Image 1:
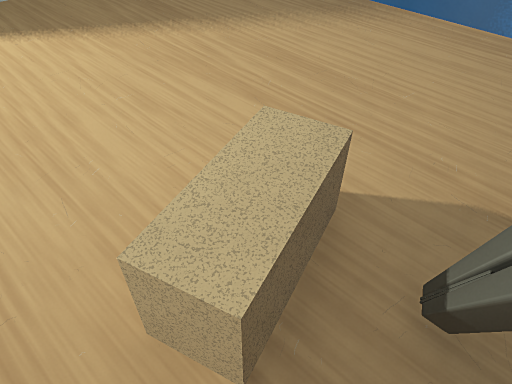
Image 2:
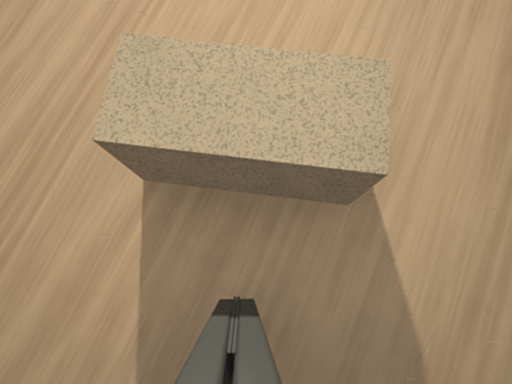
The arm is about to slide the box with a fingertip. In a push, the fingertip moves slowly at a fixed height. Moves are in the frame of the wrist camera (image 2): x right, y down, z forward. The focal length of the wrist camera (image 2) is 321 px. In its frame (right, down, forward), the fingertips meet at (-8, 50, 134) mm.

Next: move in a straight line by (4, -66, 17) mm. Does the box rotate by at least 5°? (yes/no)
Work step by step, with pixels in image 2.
The push goes from (237, 311) to (248, 157).
In image 2, it goes mostly up.
The center of mass is at (248, 129). Projected to the push's height, it's at (249, 141).
The push's line passes through the center of mass.
Pushing up, through the center of mass, slides it with almost no turn.
Answer: no

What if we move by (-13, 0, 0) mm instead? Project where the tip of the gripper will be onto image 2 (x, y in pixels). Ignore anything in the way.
(207, 311)

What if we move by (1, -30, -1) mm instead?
(239, 240)

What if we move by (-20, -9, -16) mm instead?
(179, 303)
